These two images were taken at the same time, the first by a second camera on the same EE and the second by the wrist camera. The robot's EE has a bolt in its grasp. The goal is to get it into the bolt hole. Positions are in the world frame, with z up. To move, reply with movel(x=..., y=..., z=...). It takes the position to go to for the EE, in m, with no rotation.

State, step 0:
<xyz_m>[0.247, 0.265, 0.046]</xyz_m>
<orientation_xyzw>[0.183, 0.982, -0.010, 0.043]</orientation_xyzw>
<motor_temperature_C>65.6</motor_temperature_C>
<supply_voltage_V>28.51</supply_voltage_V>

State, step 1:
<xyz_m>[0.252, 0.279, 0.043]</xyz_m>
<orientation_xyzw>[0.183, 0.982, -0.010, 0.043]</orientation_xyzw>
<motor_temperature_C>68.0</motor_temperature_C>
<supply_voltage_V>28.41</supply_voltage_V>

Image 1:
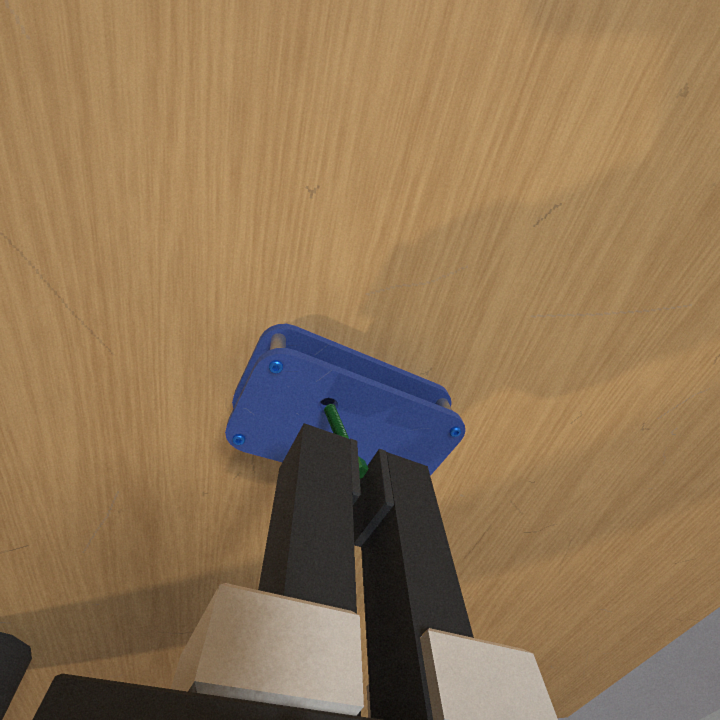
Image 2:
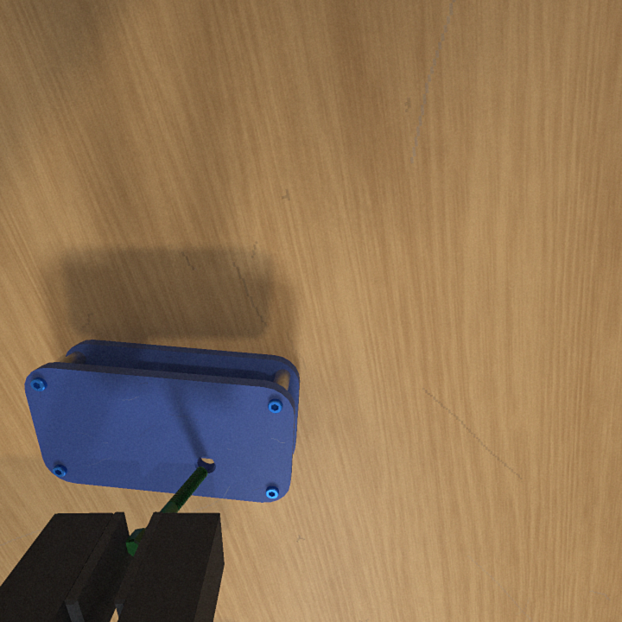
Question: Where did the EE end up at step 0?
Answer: [0.247, 0.265, 0.046]

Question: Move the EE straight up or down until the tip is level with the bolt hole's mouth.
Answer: movel(x=0.252, y=0.279, z=0.041)

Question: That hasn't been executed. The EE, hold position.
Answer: movel(x=0.252, y=0.279, z=0.043)
